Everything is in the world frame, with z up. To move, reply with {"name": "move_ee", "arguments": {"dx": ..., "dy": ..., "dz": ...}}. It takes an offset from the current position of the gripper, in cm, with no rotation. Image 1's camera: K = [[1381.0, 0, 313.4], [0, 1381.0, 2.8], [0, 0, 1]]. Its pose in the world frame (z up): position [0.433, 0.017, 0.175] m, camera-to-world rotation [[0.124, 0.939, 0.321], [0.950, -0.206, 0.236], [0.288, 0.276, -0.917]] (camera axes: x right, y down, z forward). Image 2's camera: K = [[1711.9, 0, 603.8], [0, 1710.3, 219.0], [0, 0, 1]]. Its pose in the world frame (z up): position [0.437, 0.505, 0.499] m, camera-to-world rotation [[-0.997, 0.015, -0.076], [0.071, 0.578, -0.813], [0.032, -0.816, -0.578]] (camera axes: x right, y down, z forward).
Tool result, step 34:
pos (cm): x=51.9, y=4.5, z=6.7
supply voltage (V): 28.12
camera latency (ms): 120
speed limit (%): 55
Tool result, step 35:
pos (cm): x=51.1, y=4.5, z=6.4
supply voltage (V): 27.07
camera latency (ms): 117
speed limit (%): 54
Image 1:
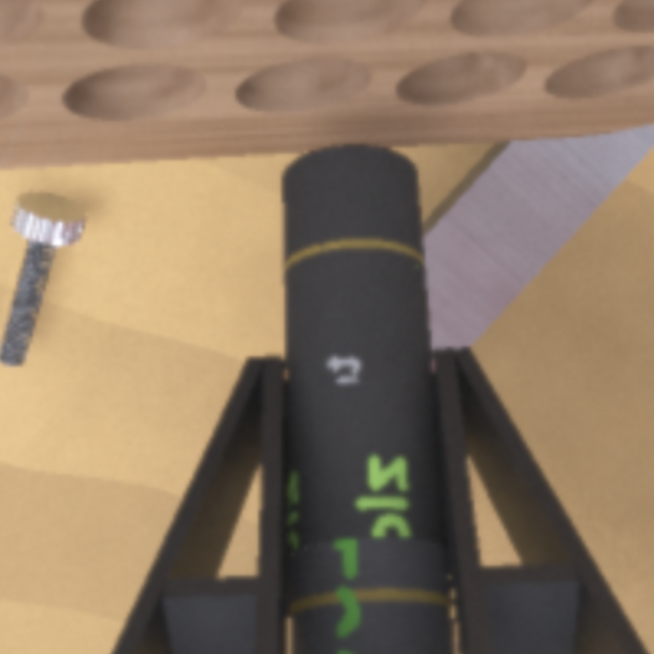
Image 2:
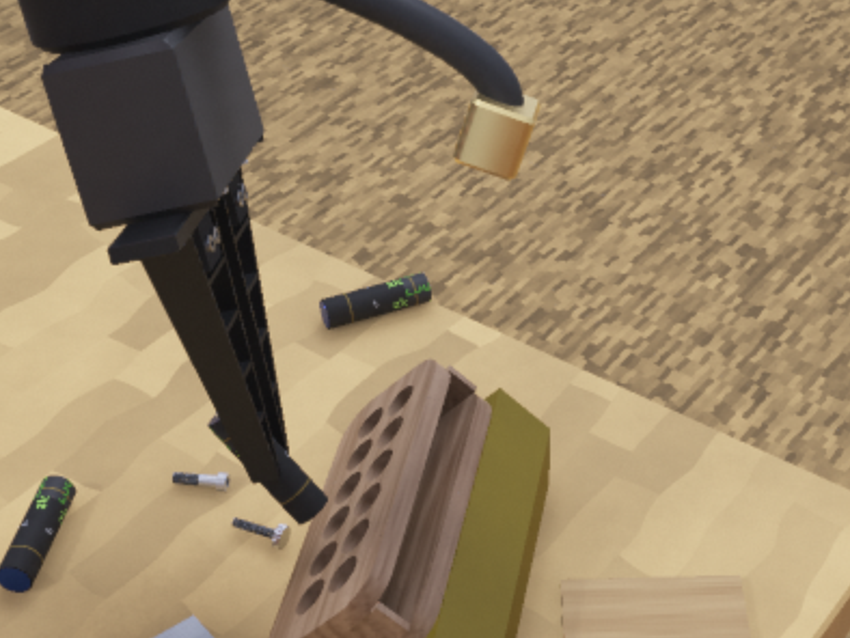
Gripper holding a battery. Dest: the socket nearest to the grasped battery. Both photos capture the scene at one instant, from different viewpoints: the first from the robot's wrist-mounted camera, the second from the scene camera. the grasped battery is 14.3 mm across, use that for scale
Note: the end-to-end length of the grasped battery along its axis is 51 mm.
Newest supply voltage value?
27.07 V
